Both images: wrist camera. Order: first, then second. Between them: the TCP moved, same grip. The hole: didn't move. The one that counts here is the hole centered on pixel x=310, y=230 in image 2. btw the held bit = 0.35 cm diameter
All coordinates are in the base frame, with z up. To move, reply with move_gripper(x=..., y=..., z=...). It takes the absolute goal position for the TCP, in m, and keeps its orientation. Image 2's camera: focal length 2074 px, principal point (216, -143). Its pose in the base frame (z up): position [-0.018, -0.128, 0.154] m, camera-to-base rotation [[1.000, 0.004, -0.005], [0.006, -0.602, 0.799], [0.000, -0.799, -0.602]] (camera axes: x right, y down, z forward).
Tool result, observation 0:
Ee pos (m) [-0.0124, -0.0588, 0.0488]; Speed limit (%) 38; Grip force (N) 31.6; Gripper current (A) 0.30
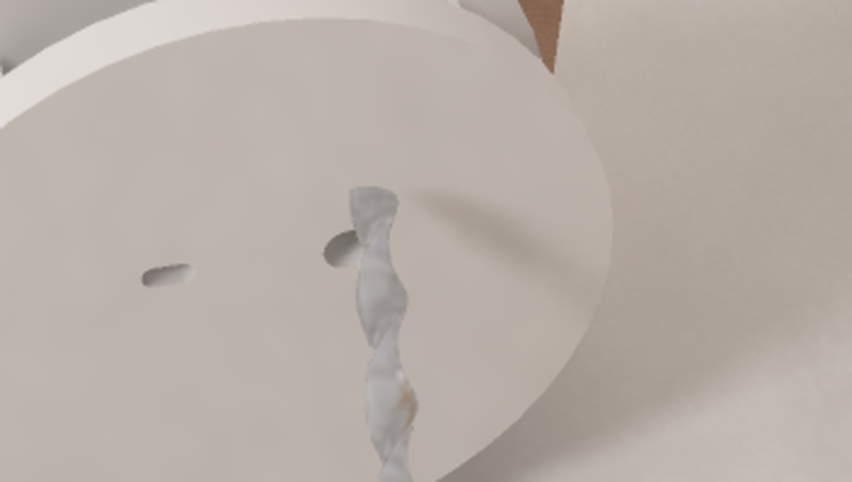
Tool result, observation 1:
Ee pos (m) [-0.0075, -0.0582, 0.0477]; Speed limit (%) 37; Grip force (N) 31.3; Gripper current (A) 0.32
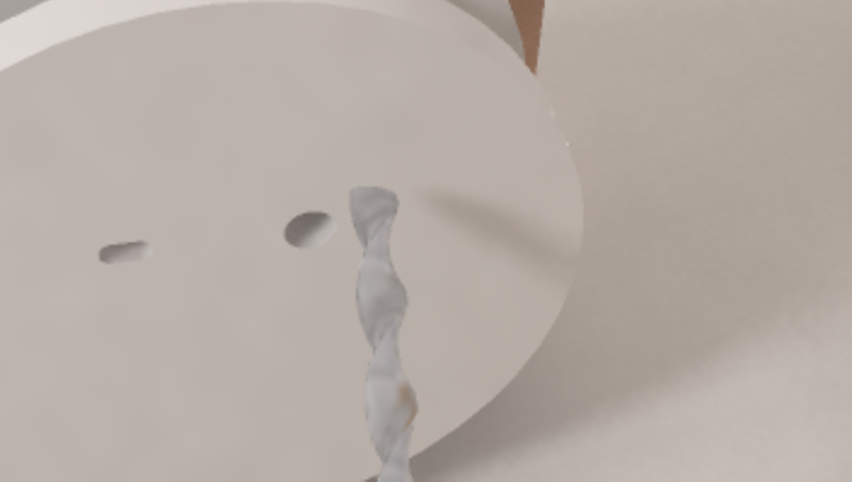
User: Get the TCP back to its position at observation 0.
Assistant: move_gripper(x=-0.0124, y=-0.0588, z=0.0488)

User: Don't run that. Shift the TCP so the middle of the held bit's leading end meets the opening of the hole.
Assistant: move_gripper(x=-0.0117, y=-0.0552, z=0.0407)
